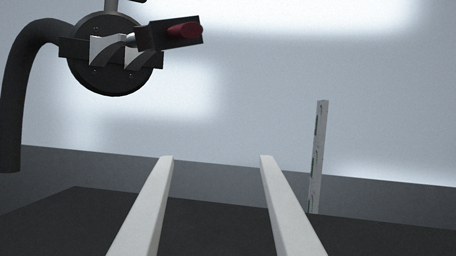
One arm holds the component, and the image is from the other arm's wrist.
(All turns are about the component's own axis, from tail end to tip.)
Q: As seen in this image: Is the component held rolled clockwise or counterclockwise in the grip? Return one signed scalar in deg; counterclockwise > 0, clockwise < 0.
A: 16.9
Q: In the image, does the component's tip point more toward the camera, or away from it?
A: Toward
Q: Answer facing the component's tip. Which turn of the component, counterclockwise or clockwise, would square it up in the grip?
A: Clockwise
